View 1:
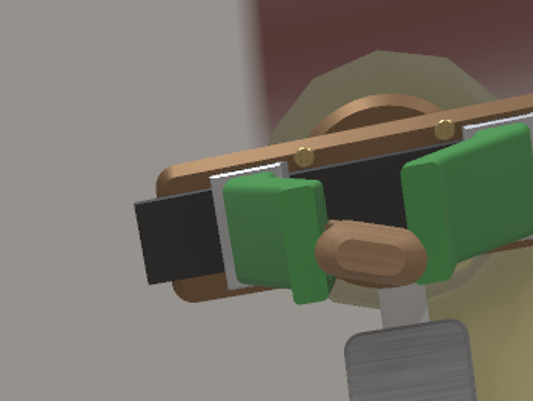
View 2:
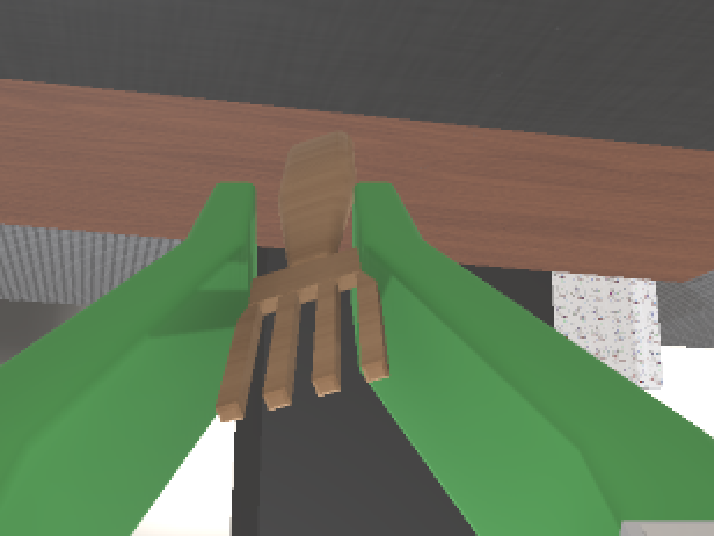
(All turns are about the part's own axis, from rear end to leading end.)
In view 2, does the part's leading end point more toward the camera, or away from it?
Away
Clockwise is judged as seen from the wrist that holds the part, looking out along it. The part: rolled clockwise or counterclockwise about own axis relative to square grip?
Counterclockwise
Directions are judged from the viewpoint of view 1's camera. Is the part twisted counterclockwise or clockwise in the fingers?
Clockwise
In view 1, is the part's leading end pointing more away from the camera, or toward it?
Toward
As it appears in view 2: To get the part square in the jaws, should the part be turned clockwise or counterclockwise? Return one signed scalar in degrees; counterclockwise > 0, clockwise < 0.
-19
